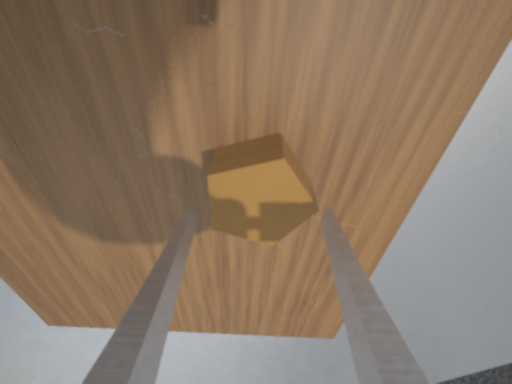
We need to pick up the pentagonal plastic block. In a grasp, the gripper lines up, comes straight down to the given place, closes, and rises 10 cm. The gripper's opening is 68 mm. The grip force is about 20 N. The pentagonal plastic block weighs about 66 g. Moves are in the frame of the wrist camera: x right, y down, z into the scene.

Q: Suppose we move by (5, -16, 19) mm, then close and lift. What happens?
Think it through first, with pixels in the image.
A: Open fingertips: (209, 187) and (322, 187)
Their height above the table: 10 mm
Way in: clear.
The fingers overlap it by 19 mm from their tips.
Width at the pads: 59 mm
Once gripped, the pads press on it head-on.
Weight: about 66 g
Center of mass: (259, 191), 2 mm horizontally from the middle of where it's gripped
The pads can hold that.
Answer: It's held firmly, and lifts cleanly.
